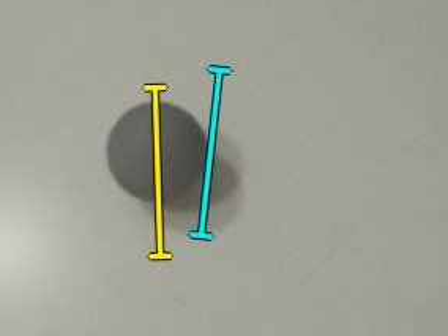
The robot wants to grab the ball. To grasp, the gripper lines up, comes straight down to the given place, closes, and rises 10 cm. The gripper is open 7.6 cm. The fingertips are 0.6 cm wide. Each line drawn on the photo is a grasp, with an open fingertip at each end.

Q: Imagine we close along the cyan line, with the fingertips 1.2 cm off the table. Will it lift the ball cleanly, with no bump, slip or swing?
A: No
